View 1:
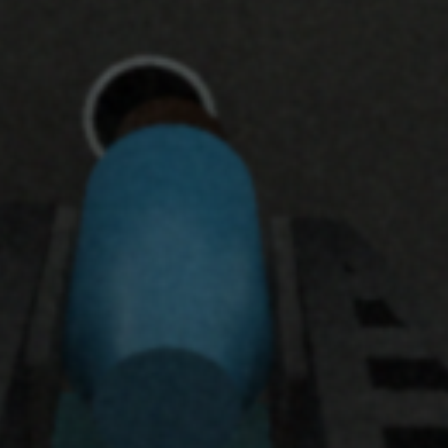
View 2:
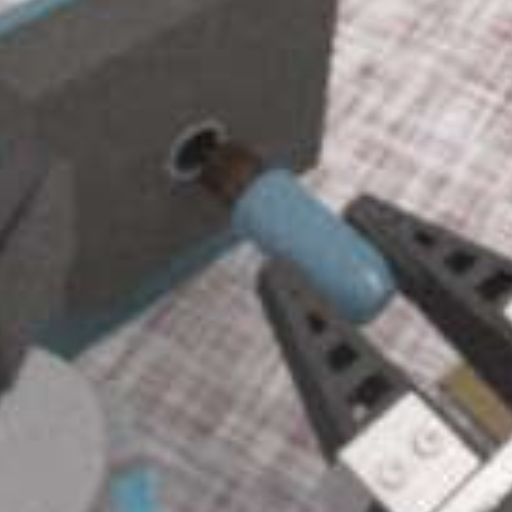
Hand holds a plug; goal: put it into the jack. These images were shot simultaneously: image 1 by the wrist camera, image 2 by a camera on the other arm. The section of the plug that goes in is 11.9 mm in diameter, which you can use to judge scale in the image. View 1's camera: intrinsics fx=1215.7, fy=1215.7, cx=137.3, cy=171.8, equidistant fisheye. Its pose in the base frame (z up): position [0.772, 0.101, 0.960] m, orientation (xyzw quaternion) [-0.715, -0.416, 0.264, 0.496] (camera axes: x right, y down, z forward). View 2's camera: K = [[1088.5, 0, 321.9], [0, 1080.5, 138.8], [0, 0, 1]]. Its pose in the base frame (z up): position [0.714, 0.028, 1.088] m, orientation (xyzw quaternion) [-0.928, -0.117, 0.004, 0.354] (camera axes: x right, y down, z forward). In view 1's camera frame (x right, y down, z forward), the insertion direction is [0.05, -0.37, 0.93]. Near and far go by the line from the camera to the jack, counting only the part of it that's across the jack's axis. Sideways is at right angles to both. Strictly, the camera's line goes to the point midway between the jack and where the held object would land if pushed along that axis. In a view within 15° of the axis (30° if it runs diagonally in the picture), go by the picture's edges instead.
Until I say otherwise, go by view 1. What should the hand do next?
Tilt the plug's rear end 2° toward the viewer, pivoting on its tip. Shift the plug 2.5 mm to the left and 1.6 mm toward the viewer. Then push it straight in.
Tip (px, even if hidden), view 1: (170, 145)
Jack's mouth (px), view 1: (149, 119)
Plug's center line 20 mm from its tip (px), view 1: (169, 232)
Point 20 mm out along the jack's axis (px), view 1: (141, 191)
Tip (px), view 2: (214, 157)
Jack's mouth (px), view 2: (196, 149)
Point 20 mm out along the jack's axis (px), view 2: (260, 208)
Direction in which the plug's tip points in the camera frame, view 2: [-0.70, -0.60, 0.40]
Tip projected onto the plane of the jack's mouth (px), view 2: (205, 149)
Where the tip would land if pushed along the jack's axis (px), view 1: (171, 136)
